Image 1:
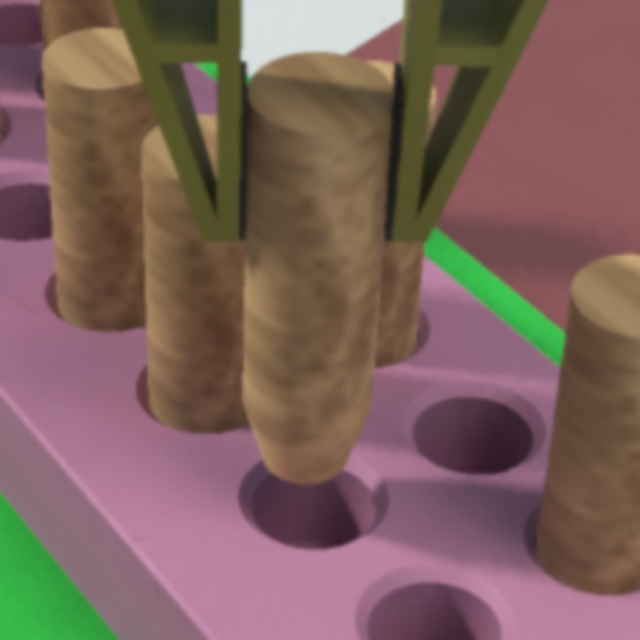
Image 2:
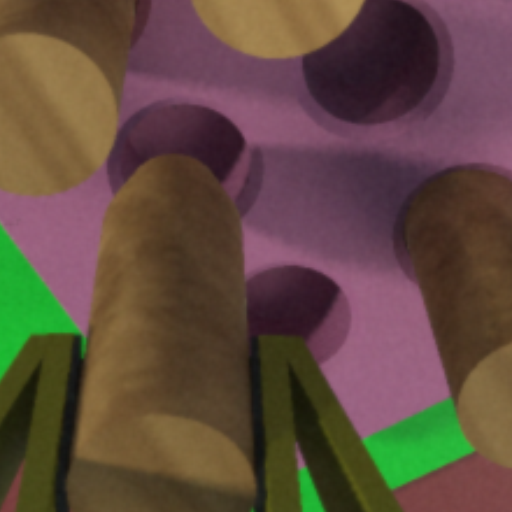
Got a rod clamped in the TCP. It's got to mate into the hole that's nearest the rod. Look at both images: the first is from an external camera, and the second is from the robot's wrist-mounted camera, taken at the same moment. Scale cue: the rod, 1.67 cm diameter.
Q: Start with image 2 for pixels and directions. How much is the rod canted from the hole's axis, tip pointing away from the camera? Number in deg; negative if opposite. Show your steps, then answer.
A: Tip at [173, 194]
50 mm back along its center line: [163, 441]
If it were straight, that would be at [162, 422]
The difference has a component of 19.4 px away from the camera
At about 8.97 px/mm, that's 19.4 / 8.97 = 2.2 mm
Its back end leans asin(2.2 / 50) = 3° that way, so its tip points towards the camera
Answer: -3
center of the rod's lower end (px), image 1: [305, 454]
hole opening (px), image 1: [313, 497]
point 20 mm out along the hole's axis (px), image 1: [318, 382]
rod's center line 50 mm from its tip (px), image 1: [318, 143]
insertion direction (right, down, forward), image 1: [-0.03, 0.78, 0.63]
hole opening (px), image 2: [185, 170]
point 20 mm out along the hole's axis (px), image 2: [183, 238]
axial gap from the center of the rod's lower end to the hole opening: 7.7 mm
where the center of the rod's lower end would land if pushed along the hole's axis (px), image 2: [174, 169]
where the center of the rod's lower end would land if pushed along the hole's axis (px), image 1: [303, 497]
